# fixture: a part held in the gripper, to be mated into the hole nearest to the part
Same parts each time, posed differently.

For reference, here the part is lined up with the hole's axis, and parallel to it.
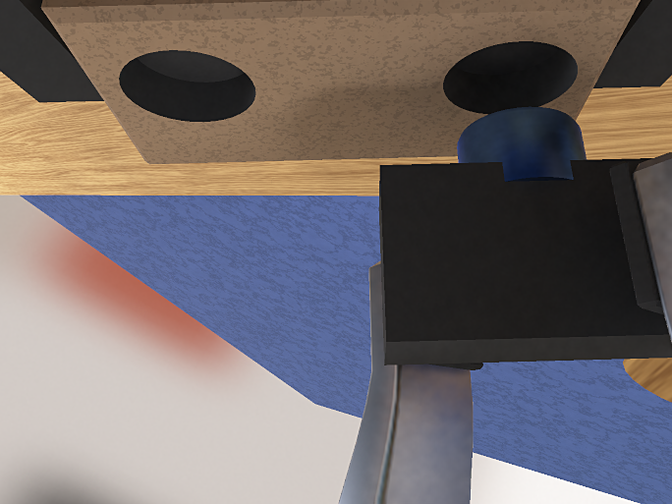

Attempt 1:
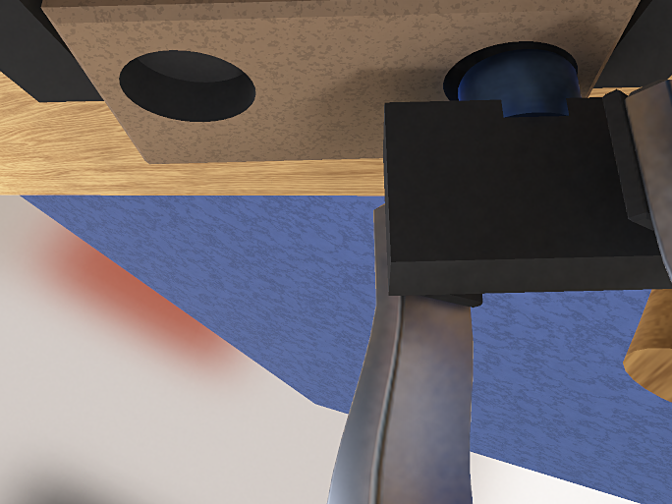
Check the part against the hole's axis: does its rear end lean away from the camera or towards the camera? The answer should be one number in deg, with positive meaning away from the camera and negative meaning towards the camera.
0

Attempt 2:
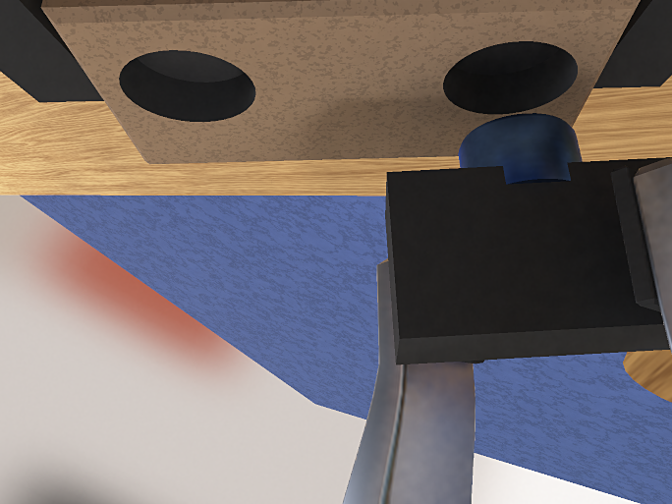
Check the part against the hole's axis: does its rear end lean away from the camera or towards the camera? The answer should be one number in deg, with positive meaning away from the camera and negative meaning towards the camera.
-1

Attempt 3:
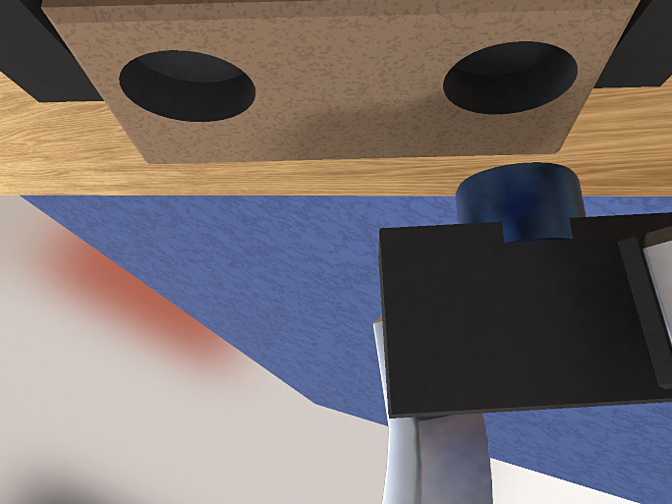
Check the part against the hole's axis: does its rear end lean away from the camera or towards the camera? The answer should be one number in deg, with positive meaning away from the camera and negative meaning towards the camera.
4
